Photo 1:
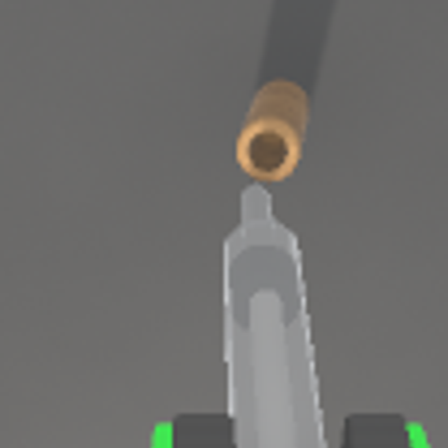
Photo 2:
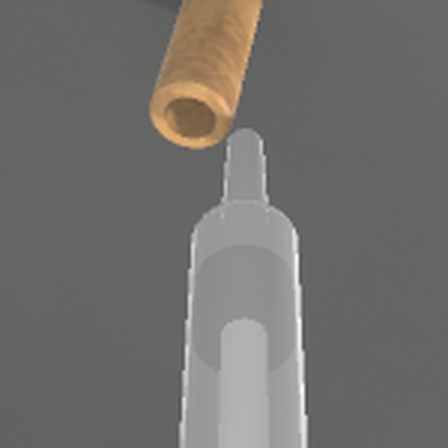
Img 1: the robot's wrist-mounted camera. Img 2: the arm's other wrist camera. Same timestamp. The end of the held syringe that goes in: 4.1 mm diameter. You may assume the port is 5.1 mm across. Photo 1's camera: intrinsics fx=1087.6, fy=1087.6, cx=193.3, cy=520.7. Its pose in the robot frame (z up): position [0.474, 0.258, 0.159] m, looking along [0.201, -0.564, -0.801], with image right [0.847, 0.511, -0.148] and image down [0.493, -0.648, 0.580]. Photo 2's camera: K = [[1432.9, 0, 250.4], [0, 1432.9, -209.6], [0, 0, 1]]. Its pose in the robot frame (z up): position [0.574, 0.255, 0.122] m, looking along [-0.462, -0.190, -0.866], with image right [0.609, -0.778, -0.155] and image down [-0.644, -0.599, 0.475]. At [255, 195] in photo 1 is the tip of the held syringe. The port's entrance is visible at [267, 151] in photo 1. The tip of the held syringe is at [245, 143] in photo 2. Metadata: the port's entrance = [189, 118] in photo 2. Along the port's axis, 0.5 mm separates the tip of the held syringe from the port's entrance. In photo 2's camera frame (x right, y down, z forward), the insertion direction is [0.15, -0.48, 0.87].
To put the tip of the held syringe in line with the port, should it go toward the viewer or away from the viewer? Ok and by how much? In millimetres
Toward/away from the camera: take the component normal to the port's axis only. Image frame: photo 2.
toward, 0.8 mm

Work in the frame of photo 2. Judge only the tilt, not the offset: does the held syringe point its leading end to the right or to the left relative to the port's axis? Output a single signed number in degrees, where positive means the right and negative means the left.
-7

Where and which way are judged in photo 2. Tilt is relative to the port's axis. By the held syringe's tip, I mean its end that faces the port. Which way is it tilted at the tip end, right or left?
left

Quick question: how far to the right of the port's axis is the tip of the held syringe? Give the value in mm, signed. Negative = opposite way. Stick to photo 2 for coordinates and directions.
5.7

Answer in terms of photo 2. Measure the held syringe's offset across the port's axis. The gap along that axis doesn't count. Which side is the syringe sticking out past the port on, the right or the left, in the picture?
right

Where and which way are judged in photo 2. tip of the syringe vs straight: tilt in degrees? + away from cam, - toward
+9°

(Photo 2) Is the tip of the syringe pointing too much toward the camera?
No
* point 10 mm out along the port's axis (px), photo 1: [259, 177]
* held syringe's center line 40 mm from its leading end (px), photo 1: [271, 379]
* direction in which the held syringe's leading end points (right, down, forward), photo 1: [0.00, -0.69, 0.72]
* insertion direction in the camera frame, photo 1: [0.15, -0.58, 0.80]
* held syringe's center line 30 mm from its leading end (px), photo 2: [243, 378]
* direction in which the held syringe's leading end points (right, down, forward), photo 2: [0.00, -0.36, 0.93]
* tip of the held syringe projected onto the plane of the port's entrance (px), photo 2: [246, 139]
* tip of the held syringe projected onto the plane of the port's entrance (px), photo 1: [256, 194]

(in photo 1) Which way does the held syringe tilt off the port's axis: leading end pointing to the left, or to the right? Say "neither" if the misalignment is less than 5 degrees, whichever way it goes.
left

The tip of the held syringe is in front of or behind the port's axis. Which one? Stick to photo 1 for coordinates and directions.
behind
